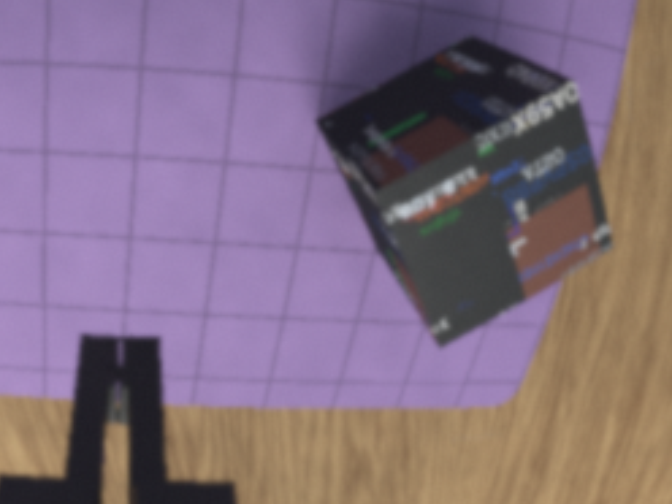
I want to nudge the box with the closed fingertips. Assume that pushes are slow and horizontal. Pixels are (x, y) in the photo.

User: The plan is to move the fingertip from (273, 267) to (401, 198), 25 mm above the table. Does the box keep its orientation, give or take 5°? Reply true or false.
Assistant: true
